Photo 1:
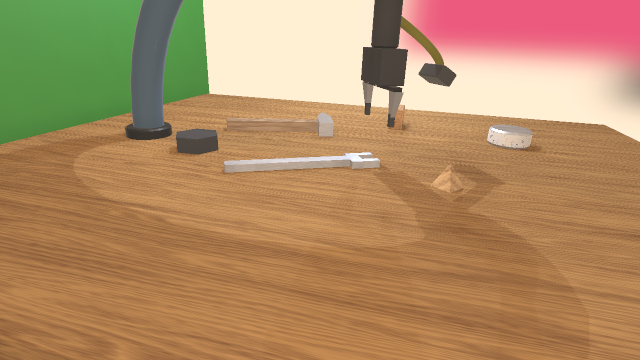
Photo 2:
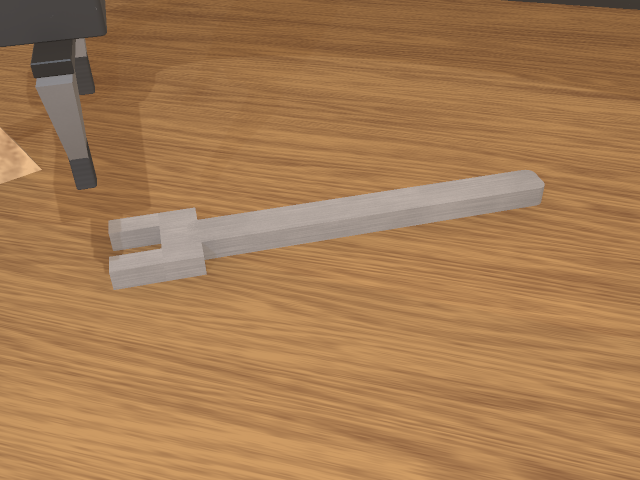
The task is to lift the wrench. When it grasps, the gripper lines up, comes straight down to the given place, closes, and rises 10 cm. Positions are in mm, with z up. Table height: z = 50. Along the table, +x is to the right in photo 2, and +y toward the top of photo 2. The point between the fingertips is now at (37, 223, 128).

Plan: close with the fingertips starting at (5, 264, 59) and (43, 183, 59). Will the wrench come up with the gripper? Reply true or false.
false
